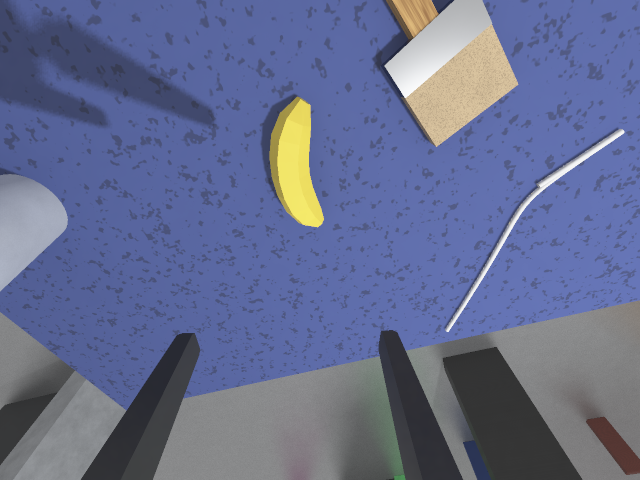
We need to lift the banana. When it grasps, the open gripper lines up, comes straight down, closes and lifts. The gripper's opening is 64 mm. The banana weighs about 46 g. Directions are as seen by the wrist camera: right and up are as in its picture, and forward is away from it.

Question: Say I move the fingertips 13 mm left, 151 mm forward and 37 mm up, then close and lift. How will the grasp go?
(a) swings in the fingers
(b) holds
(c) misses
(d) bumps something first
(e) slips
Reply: c

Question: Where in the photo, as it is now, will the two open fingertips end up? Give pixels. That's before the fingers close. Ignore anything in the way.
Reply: [256, 237] and [329, 237]
